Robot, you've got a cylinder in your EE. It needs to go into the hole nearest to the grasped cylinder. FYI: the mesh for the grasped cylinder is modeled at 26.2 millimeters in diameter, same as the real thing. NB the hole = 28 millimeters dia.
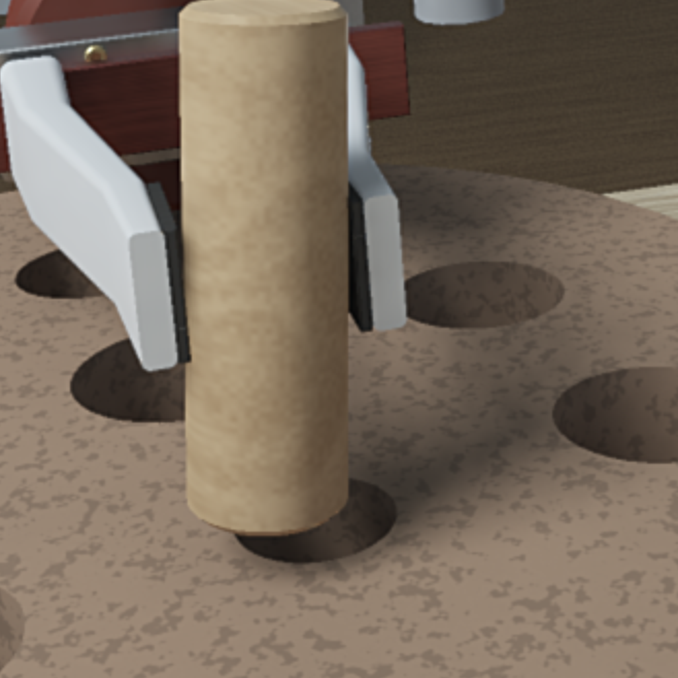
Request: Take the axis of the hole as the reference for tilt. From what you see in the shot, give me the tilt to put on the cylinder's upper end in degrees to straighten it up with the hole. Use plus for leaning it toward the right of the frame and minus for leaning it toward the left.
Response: -4.8°
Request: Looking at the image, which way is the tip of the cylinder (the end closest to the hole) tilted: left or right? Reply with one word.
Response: left
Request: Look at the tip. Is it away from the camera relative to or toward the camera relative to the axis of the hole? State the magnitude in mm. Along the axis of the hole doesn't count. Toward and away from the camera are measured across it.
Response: Toward, 9 mm
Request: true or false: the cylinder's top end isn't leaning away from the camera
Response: false
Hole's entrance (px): [315, 517]
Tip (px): [267, 503]
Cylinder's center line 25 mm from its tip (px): [266, 355]
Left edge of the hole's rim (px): [233, 527]
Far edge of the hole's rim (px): [310, 477]
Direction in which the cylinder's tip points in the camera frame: [0.00, 0.99, 0.14]
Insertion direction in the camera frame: [0.07, 0.97, 0.22]
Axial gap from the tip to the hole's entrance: 9 mm
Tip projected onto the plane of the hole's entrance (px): [272, 552]
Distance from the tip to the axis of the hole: 12 mm
